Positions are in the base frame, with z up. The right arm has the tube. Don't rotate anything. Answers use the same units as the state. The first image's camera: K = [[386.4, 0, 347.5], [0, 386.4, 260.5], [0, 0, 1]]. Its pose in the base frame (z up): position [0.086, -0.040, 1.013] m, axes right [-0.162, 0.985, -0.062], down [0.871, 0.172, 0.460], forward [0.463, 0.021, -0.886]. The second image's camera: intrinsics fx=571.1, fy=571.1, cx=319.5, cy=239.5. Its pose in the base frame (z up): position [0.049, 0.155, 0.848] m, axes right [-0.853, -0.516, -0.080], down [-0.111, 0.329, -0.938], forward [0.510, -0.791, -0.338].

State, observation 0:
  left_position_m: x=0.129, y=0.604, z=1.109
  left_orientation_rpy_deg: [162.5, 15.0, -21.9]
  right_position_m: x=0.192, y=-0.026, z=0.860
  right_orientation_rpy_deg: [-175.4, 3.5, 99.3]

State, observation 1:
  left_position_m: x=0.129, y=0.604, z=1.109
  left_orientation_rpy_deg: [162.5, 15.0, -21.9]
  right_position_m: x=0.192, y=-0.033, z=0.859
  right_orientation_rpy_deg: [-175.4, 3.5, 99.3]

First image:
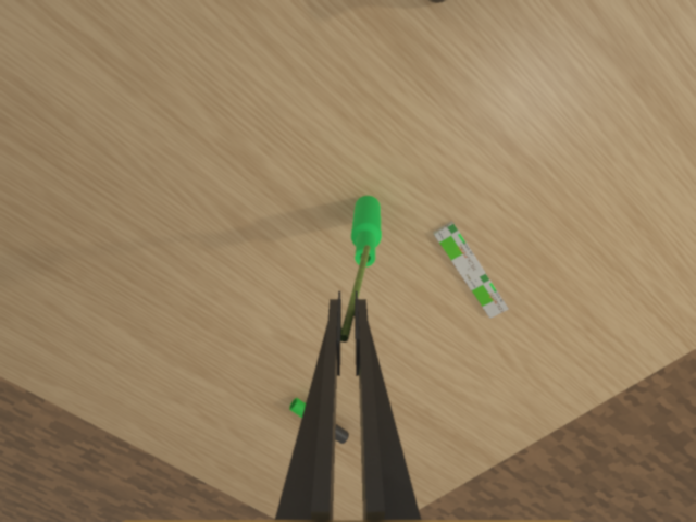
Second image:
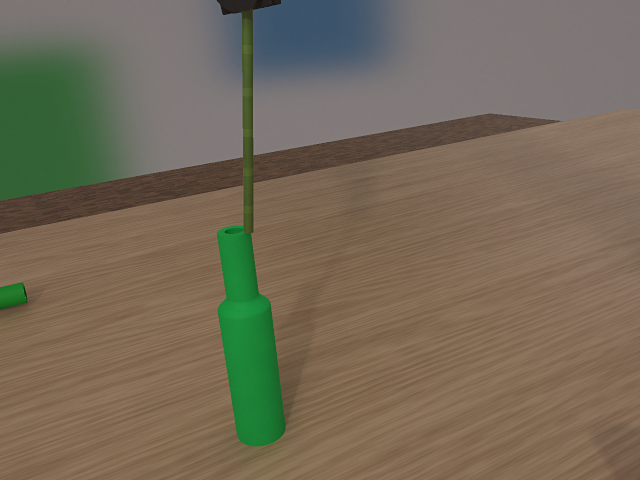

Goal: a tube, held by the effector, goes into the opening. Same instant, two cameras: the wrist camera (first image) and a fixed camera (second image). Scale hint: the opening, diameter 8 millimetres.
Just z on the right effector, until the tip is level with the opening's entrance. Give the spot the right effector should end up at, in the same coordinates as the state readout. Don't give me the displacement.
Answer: x=0.192, y=-0.033, z=0.859
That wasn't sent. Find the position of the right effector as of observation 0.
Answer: x=0.192, y=-0.026, z=0.860
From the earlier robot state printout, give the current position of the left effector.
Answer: x=0.129, y=0.604, z=1.109
